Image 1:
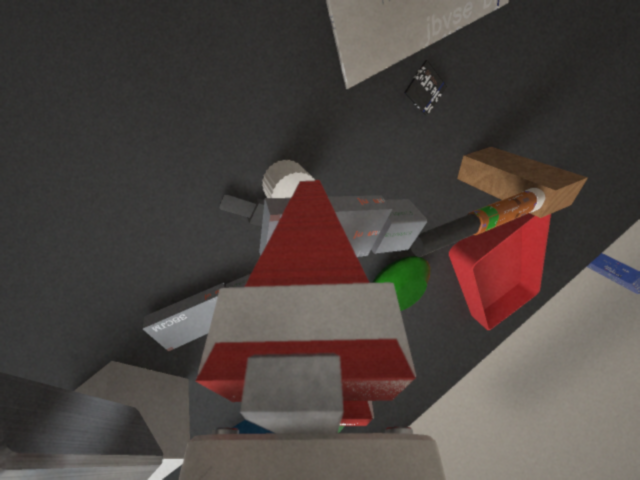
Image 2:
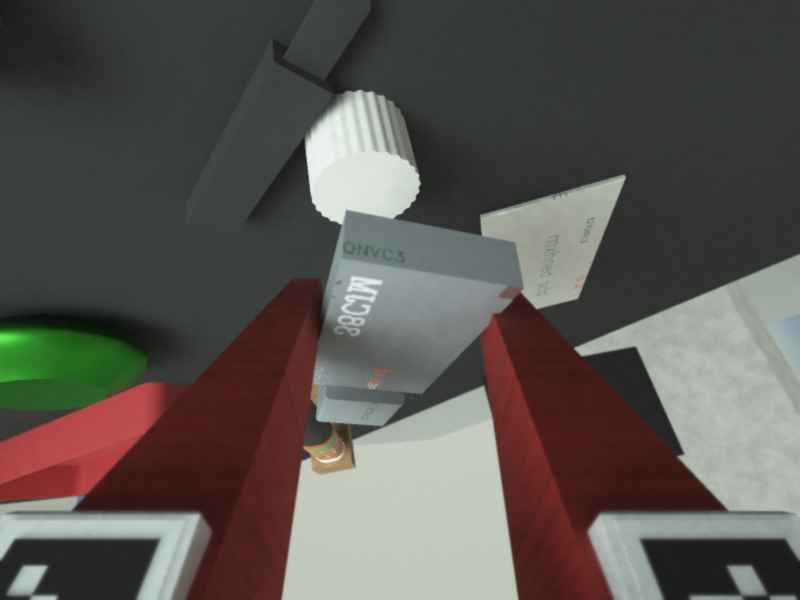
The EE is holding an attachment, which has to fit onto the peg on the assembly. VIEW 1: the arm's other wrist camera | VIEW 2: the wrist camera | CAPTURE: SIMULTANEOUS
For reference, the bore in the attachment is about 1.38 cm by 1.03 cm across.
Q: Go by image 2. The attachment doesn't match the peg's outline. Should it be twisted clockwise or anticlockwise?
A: anticlockwise
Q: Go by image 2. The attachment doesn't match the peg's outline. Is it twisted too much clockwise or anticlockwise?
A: clockwise
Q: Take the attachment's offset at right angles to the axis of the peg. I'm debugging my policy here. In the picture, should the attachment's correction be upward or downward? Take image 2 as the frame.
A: Downward
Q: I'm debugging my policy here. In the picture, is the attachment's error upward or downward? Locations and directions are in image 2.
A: Upward
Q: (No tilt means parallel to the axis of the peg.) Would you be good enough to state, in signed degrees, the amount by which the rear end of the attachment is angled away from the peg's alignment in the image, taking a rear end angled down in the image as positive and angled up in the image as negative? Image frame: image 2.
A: -5.4°
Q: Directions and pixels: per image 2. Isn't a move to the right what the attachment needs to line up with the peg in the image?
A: No
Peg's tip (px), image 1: (416, 246)
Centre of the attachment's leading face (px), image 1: (408, 224)
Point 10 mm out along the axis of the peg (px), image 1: (401, 252)
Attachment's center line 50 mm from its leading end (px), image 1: (311, 232)
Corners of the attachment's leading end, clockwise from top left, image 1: (408, 198), (428, 220), (408, 250), (391, 227)
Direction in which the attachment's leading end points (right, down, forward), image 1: [0.93, -0.08, 0.36]
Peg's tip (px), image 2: (294, 412)
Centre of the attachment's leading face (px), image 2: (352, 396)
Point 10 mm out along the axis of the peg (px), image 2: (287, 405)
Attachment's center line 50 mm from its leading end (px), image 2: (400, 311)
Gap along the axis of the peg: 8.6 mm
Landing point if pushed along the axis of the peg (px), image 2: (354, 402)
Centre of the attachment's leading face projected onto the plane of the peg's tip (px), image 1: (422, 218)
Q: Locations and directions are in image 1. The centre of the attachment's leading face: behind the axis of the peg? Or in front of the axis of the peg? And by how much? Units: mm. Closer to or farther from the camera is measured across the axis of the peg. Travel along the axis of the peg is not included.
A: In front, 13.9 mm
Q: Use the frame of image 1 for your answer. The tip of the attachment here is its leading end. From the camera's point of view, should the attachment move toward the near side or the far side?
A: Toward the far side.
